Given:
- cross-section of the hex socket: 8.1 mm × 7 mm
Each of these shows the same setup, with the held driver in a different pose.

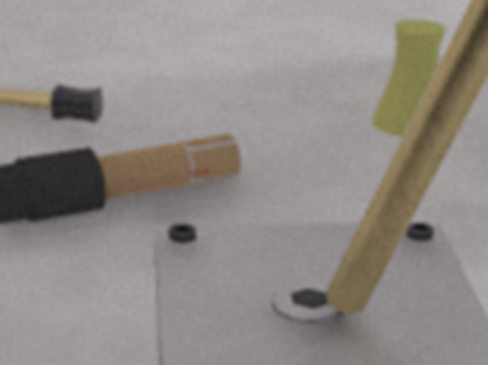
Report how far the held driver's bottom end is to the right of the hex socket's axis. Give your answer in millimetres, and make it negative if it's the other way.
6.0
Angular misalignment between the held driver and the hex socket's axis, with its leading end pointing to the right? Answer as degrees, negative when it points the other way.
-19
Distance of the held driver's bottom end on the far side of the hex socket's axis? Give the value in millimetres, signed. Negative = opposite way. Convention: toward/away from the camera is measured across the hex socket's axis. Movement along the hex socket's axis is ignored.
-3.2
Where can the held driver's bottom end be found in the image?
(343, 303)

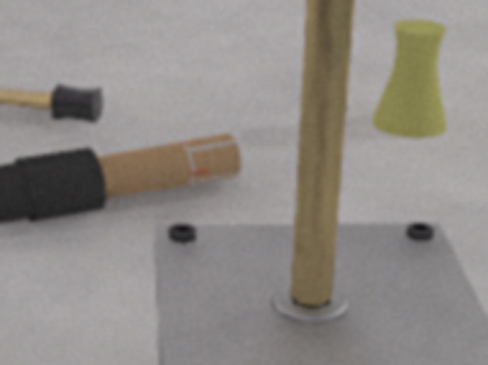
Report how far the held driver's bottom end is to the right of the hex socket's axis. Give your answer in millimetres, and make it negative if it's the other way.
0.1
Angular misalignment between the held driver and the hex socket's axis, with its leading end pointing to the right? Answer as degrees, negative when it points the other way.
0
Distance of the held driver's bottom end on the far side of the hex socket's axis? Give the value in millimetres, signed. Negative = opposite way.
0.0
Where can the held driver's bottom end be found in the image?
(311, 297)

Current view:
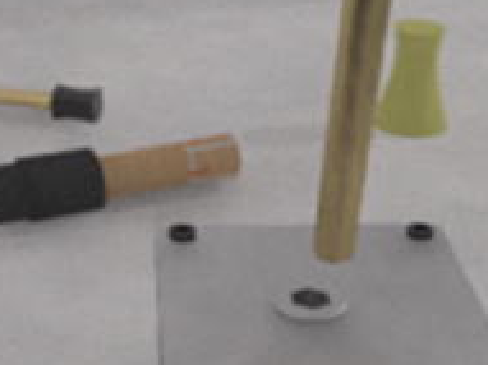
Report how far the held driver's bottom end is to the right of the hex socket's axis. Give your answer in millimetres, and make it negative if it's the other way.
3.4
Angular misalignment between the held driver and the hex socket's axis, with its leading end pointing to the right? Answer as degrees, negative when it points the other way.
-3
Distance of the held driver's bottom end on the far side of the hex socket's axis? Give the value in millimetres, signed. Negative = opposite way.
-1.2
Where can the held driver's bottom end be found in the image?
(332, 255)

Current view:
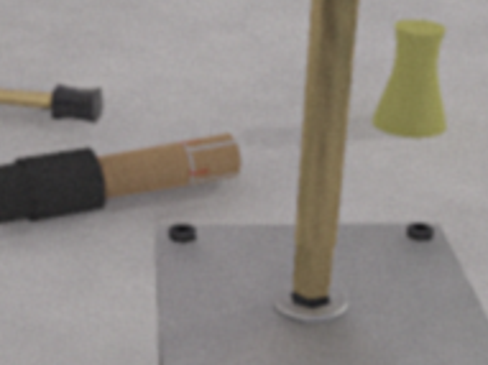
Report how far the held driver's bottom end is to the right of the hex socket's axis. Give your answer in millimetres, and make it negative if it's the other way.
0.1
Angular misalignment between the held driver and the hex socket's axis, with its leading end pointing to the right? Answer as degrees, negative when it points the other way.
-1
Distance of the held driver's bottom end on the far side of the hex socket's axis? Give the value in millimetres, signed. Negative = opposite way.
1.4
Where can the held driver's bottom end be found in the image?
(311, 290)

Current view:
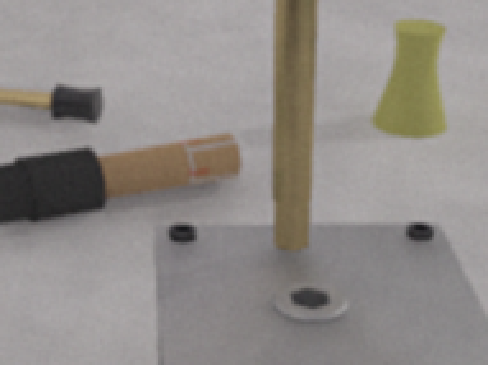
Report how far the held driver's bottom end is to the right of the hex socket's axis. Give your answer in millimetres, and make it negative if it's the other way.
-4.3
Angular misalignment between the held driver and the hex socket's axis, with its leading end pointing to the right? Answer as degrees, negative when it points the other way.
2
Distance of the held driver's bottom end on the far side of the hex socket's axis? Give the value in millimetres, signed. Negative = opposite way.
20.7
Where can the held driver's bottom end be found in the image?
(290, 244)

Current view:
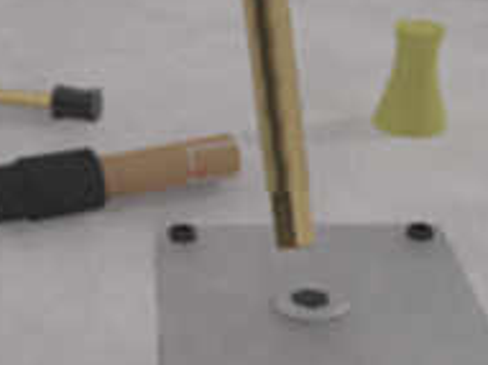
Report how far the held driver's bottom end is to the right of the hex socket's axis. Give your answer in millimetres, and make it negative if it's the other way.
-3.3
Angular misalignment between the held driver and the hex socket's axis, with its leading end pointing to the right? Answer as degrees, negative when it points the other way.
10
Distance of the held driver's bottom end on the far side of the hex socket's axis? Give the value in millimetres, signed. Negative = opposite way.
-0.8
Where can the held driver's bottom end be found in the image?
(295, 246)
